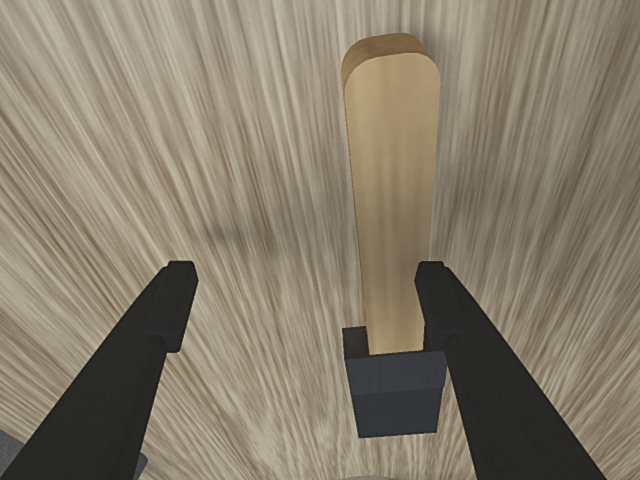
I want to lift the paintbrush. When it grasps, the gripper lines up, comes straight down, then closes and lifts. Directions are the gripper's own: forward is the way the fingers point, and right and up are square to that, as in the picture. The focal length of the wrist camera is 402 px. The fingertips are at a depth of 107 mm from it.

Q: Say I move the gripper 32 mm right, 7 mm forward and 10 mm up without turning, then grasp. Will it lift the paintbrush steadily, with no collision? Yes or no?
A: Yes
